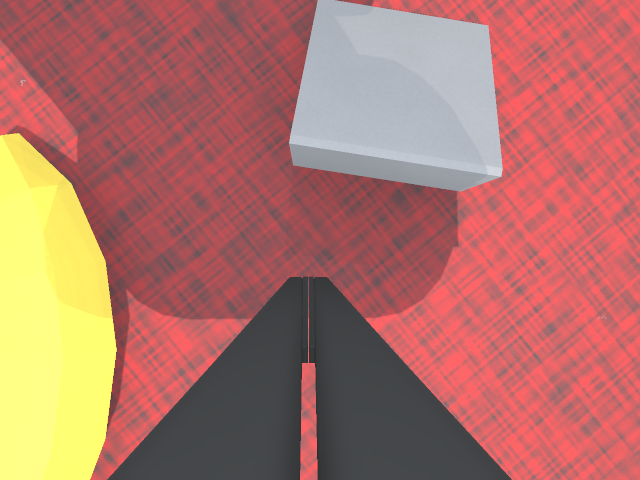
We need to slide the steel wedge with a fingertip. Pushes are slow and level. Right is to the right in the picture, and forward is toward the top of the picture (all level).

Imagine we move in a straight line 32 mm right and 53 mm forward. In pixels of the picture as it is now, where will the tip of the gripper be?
(433, 77)

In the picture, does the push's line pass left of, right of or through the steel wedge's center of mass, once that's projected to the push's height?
Right of it

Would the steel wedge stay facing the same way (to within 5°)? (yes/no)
no

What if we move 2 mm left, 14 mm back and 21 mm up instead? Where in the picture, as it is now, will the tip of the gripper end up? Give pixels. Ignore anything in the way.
(301, 357)
